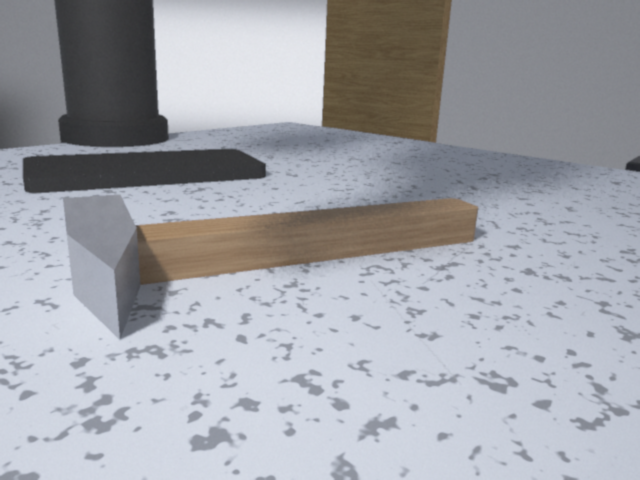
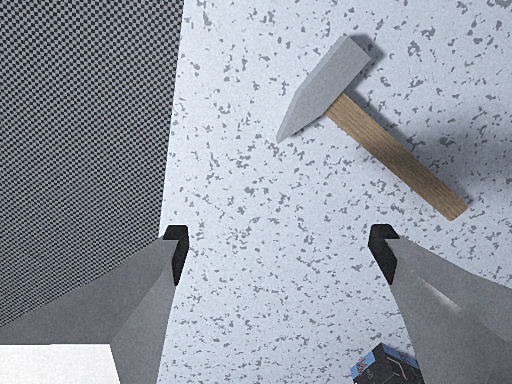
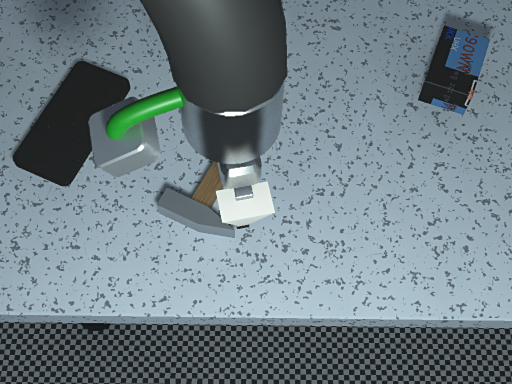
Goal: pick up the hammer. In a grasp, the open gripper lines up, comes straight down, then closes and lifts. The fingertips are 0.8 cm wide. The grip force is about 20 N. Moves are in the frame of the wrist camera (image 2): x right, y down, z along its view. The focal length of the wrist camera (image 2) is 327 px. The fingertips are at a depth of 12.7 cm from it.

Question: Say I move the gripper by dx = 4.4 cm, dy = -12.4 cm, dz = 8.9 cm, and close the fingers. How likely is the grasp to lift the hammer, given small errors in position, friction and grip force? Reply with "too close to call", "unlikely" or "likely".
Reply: unlikely

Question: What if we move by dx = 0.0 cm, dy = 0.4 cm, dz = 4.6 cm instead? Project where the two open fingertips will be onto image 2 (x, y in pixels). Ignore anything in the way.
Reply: (206, 231) and (338, 231)

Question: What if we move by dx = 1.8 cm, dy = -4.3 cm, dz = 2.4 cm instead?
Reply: (237, 136) and (389, 136)

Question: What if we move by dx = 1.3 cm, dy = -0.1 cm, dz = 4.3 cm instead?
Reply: (230, 222) and (364, 222)

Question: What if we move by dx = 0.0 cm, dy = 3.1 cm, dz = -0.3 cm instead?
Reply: (187, 319) and (371, 318)
